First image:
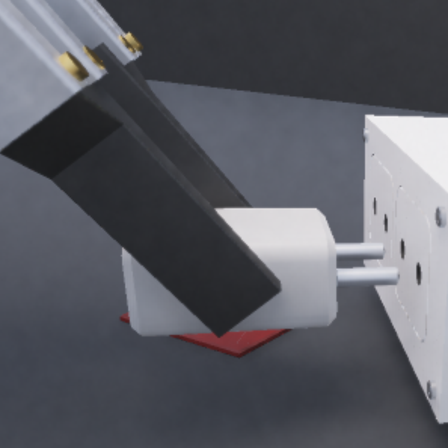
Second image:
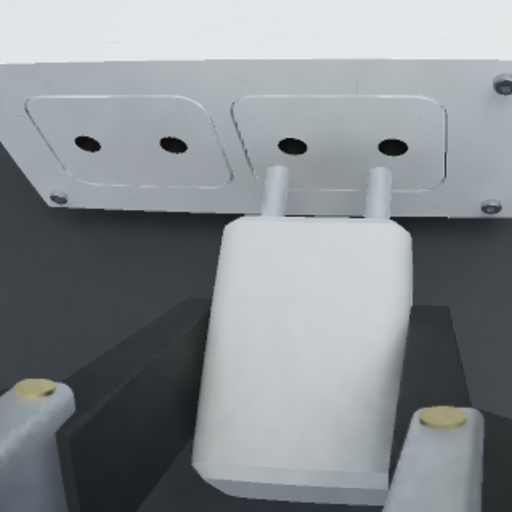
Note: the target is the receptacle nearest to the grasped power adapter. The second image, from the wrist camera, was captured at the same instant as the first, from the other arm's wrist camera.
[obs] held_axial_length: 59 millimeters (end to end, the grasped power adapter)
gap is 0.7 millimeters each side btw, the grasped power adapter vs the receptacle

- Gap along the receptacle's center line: 4 mm
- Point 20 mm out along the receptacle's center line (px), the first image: (329, 263)
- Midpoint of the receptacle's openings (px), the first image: (410, 260)
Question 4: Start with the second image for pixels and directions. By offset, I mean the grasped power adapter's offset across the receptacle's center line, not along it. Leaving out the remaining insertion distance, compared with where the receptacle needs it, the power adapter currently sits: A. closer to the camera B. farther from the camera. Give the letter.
B
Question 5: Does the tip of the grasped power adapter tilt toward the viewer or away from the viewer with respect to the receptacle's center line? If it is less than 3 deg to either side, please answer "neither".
neither
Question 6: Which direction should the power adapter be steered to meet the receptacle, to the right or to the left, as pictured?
It should be steered to the right.
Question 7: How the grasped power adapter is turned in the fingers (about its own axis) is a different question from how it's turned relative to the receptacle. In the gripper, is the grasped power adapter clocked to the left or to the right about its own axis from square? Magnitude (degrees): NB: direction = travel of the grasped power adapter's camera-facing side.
0 deg
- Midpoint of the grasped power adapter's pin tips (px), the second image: (329, 170)
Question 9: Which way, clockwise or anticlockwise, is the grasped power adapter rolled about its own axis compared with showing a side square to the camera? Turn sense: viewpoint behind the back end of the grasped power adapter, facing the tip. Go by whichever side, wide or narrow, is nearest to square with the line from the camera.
Anticlockwise
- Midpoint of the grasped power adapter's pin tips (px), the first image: (390, 262)
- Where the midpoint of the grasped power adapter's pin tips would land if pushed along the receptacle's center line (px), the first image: (408, 262)
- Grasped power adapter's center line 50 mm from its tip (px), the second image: (306, 438)
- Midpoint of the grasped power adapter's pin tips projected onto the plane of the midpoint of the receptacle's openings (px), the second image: (331, 150)
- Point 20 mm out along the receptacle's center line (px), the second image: (333, 242)
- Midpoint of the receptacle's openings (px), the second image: (342, 147)
